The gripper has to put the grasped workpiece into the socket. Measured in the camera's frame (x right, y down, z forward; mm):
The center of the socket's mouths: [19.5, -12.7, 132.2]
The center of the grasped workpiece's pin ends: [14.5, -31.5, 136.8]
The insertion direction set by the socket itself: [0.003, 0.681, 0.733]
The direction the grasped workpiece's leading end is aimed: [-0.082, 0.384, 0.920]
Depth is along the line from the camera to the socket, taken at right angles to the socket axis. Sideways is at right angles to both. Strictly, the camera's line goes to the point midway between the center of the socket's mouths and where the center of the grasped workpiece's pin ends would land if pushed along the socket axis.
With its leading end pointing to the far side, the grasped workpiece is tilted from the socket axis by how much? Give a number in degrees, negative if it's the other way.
19
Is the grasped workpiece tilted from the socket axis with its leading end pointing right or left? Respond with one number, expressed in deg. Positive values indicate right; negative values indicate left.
-8
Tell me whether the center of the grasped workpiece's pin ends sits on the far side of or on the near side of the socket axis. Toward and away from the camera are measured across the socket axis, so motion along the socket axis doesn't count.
far side
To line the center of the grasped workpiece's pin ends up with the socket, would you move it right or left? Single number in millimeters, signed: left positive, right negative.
-7
